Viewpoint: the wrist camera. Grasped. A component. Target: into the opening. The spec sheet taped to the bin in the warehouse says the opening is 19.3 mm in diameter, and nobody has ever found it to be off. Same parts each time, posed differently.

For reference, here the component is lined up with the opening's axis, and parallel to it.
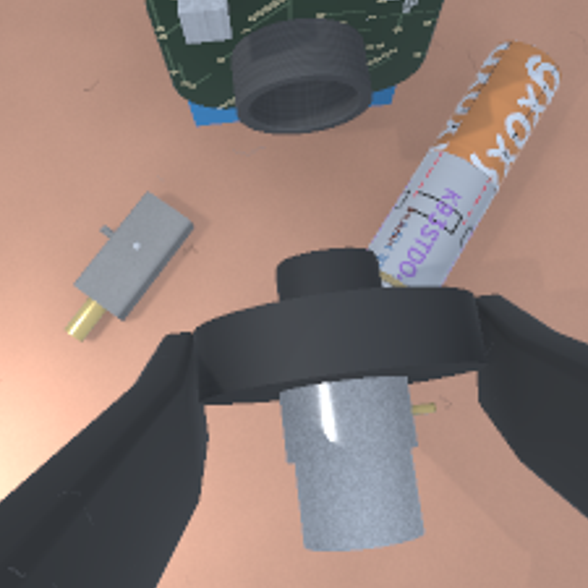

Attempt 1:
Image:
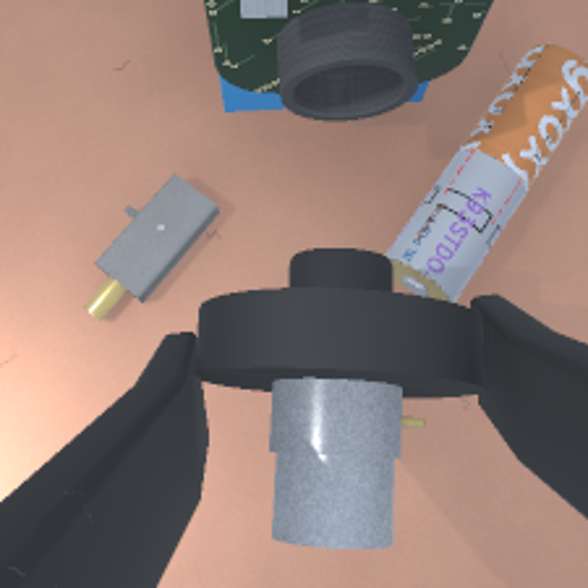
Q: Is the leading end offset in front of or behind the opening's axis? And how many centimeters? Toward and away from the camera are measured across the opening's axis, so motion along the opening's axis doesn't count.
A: Behind, 0.2 cm

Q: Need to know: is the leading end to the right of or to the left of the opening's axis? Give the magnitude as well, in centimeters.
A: Left, 0.4 cm
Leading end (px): (341, 260)

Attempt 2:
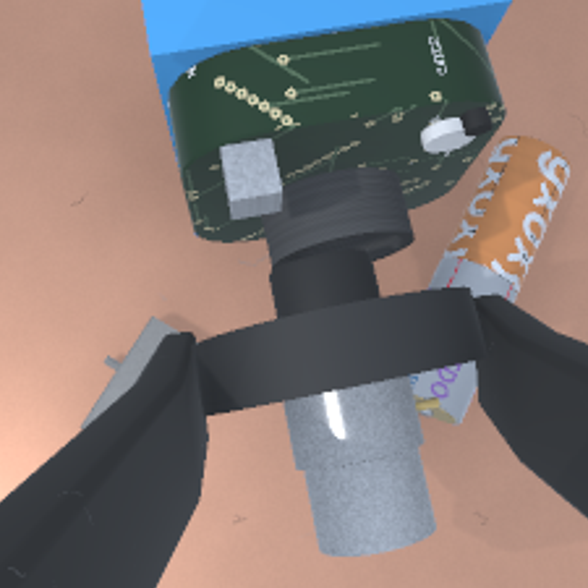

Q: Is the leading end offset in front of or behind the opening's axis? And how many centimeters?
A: In front, 0.2 cm

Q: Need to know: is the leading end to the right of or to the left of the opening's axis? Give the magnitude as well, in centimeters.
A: Left, 0.4 cm
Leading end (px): (319, 262)

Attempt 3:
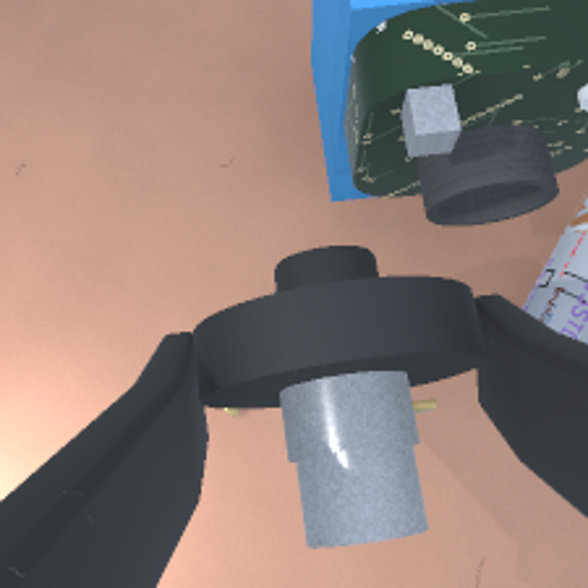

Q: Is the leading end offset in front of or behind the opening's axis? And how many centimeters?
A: In front, 1.5 cm

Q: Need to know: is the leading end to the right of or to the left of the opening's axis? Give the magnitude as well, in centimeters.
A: Left, 3.0 cm
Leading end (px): (324, 261)

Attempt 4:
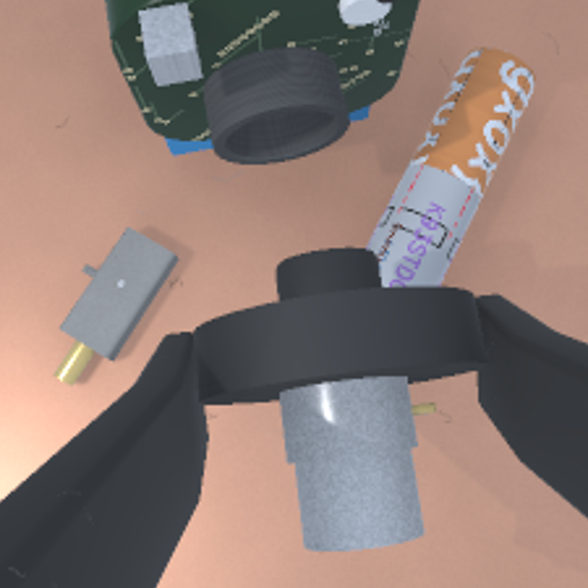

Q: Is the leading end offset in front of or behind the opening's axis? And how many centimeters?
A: Behind, 0.1 cm

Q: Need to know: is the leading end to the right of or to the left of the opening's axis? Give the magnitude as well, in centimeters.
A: Right, 0.3 cm
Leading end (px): (325, 260)

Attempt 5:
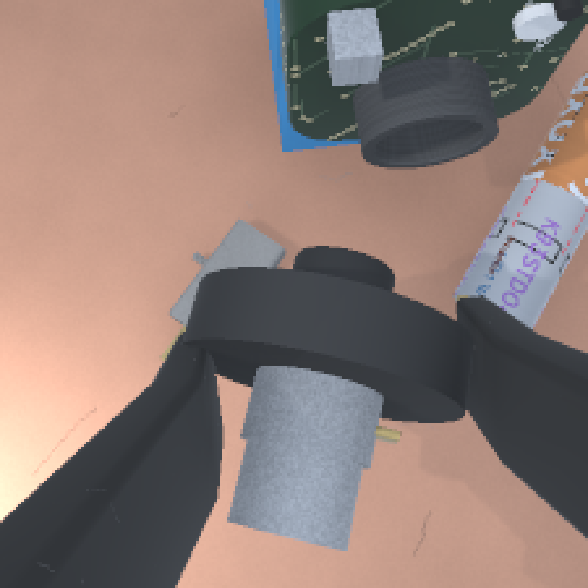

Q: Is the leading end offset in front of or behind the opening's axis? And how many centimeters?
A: In front, 0.3 cm

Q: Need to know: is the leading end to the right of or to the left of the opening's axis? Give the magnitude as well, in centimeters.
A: Left, 1.7 cm
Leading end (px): (345, 265)

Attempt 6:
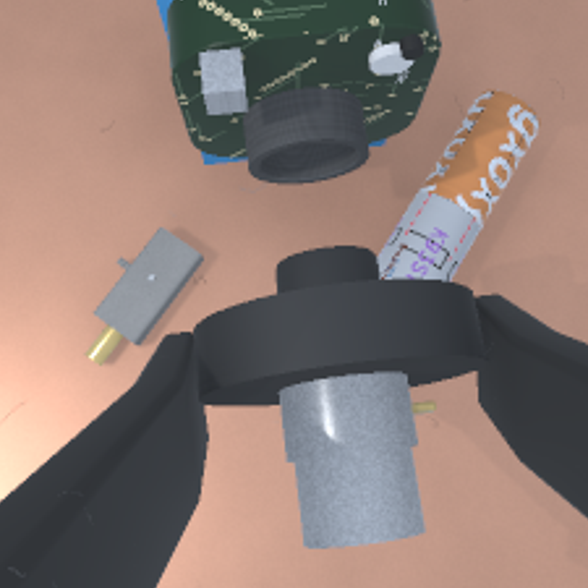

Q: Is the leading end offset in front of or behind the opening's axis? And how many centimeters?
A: In front, 1.8 cm
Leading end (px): (325, 261)

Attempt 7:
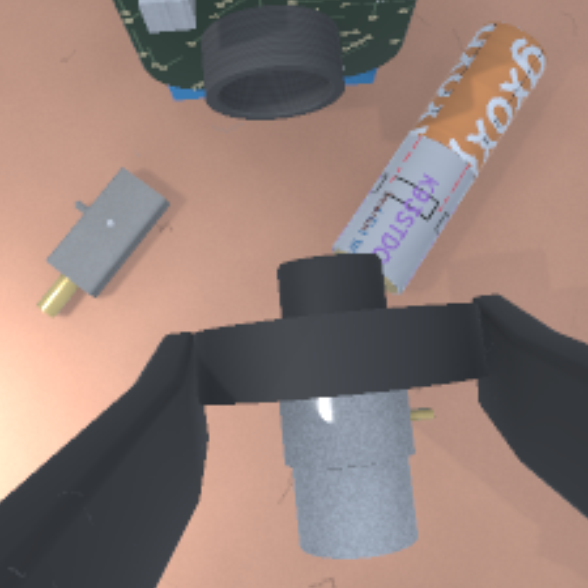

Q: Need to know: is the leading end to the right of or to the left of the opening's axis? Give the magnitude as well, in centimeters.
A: Right, 0.6 cm
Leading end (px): (328, 261)
